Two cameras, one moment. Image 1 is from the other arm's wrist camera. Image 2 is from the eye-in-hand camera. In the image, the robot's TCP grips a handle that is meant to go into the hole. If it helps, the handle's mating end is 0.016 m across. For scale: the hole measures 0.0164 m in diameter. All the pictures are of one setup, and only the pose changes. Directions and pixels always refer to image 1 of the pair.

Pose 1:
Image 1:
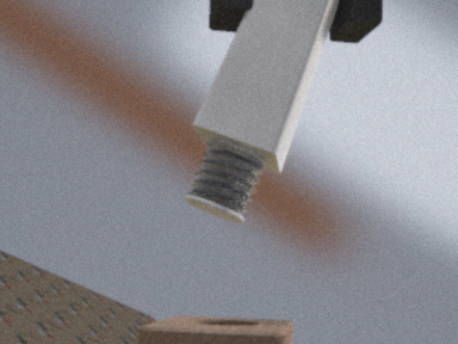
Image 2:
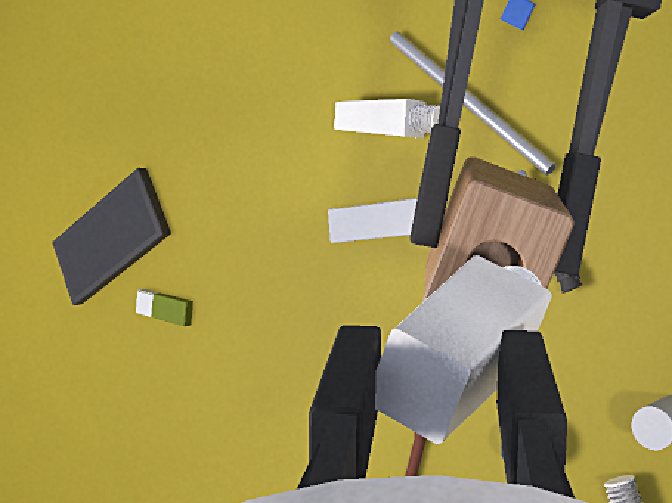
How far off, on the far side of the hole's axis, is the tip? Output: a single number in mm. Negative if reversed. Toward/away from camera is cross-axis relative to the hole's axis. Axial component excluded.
-2.2
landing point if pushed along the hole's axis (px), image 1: [210, 322]
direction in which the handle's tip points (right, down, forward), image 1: [-0.37, 0.93, -0.03]

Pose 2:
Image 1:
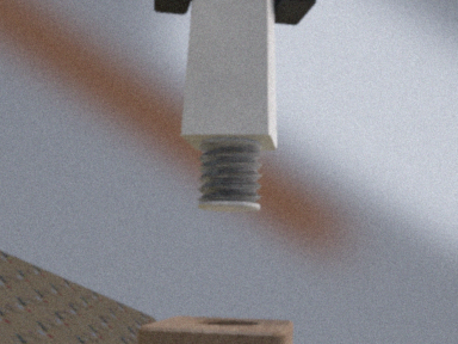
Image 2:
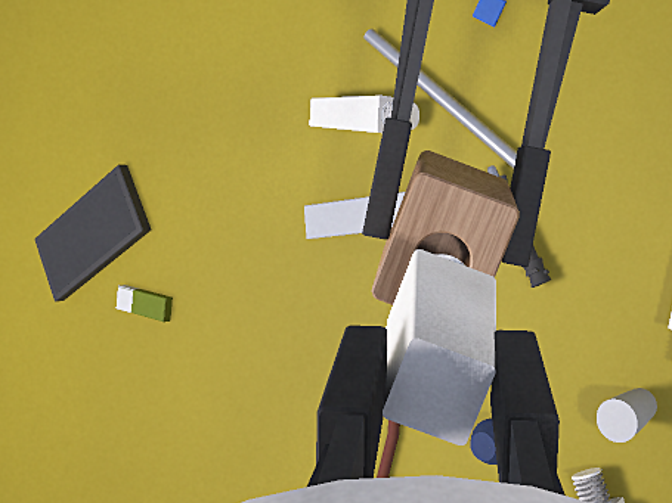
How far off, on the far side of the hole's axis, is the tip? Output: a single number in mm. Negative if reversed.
-2.0
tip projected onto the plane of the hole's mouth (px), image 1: [225, 323]
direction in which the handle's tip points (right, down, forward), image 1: [-0.03, 1.00, -0.01]

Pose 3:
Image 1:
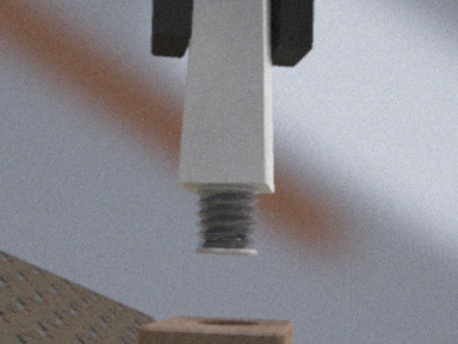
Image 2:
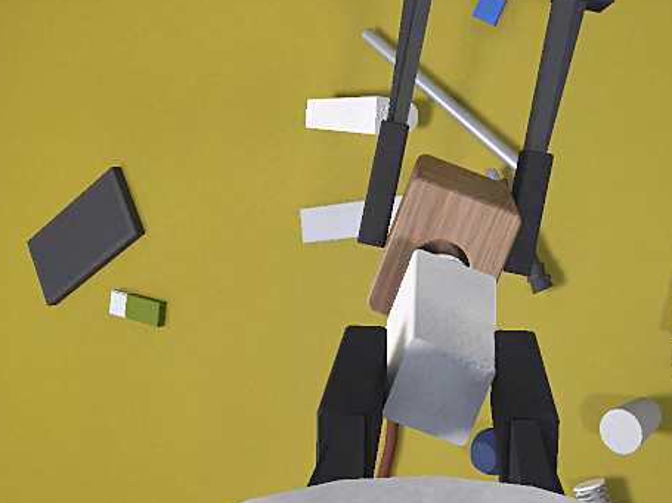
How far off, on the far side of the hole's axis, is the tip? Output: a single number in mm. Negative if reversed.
-1.7
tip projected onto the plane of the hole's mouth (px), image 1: [223, 323]
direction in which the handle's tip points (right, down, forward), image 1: [-0.03, 1.00, -0.01]

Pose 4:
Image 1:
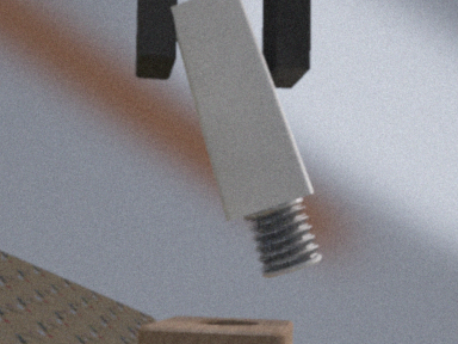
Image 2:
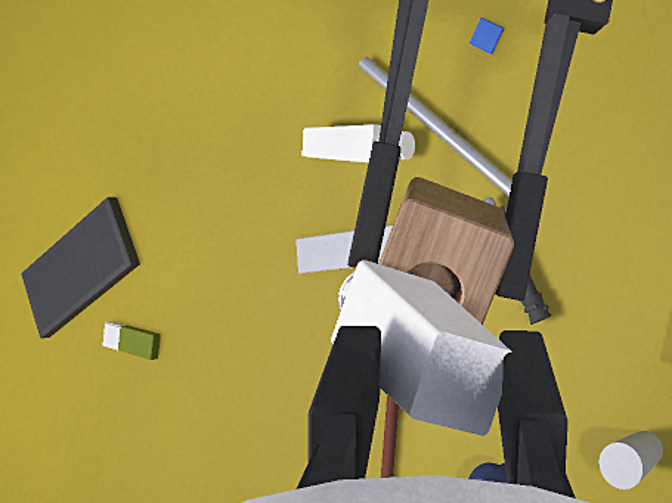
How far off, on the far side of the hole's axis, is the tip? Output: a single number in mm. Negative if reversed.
1.4
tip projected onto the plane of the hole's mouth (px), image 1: [290, 324]
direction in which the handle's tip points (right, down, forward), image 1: [0.32, 0.95, 0.08]
